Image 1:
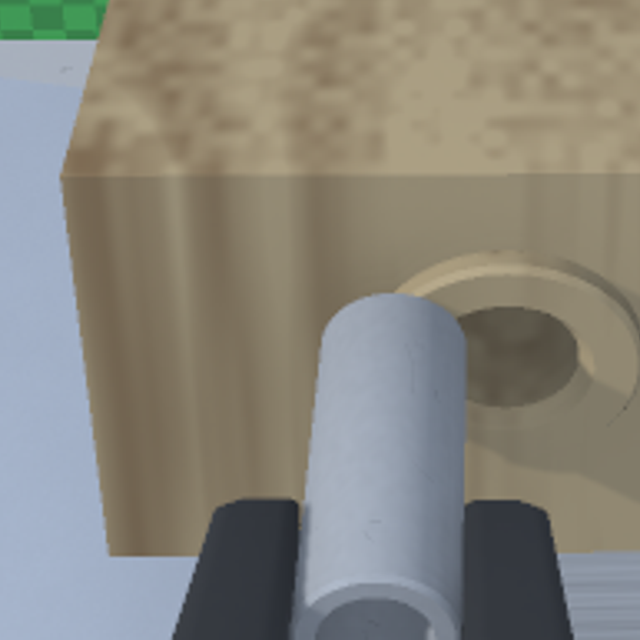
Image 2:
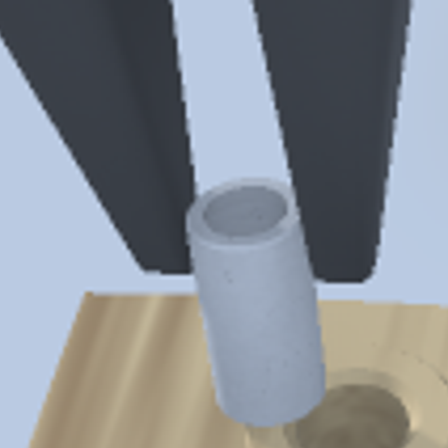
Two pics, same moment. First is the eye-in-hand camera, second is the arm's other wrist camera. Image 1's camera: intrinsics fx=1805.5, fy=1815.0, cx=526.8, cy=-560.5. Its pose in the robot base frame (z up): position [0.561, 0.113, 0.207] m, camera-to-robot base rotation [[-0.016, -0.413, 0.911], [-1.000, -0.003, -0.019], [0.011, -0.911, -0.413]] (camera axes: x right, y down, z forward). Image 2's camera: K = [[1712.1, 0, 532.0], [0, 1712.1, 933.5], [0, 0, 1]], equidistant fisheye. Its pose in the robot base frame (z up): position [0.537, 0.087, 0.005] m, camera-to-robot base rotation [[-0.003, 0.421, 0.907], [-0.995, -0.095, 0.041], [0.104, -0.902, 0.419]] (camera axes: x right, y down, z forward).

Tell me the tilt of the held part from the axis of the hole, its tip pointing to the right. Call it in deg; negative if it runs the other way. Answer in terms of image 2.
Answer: -1
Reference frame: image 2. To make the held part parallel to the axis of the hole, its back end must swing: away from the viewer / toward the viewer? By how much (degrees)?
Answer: 3° toward
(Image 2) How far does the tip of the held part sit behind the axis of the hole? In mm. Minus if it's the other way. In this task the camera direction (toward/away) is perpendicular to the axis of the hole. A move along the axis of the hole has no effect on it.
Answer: +4.5
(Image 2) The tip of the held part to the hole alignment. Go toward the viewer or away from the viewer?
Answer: toward
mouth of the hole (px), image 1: (506,369)
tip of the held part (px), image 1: (393,349)
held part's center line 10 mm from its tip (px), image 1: (385,486)
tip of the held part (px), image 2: (271,388)
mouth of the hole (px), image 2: (351,417)
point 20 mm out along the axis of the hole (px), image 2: (330,244)
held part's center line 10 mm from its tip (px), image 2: (258,301)
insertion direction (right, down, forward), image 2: [0.00, 0.42, 0.91]
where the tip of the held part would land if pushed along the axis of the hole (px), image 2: (271,391)
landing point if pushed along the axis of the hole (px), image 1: (394,343)
